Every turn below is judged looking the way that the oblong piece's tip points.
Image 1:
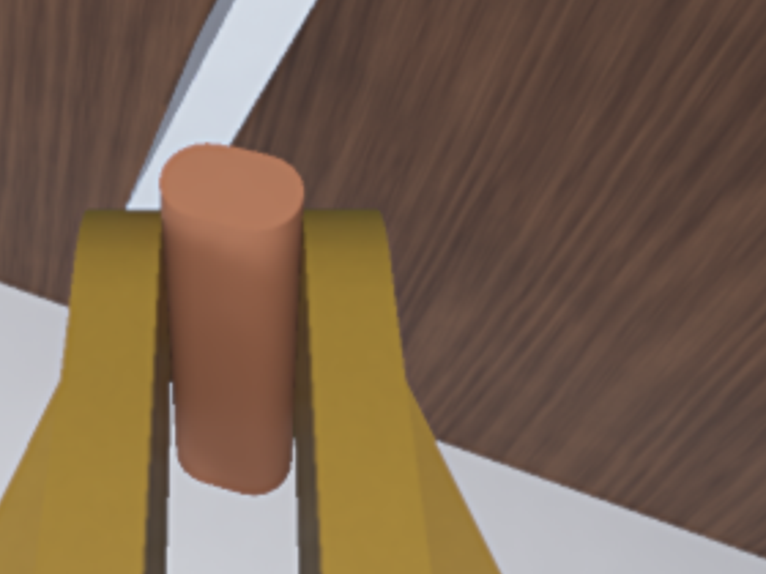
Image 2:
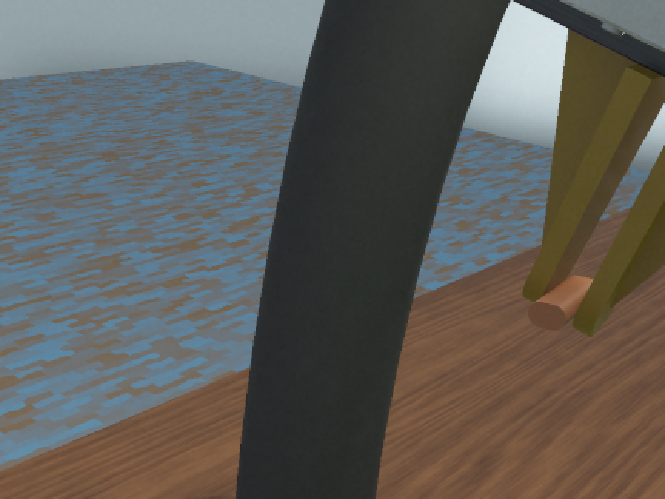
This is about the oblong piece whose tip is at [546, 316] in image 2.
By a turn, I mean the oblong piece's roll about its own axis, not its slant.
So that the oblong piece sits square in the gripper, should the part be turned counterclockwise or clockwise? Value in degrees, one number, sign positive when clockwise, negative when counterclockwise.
-17
